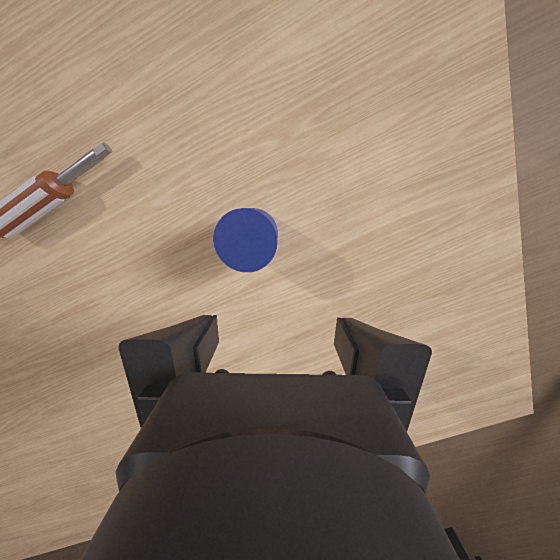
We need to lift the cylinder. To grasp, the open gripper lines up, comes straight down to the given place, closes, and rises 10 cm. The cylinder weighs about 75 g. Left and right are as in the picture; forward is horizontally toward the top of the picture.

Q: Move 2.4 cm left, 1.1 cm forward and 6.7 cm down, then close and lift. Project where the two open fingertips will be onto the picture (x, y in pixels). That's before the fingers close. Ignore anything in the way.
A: (211, 274) and (288, 275)

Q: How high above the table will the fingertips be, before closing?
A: 3.0 cm

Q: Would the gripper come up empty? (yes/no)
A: yes
